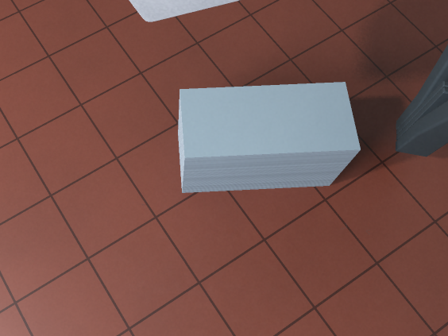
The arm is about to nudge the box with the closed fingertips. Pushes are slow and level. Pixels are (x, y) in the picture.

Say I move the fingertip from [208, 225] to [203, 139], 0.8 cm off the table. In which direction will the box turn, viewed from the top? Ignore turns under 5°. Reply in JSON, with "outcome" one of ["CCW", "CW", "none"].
{"outcome": "CW"}
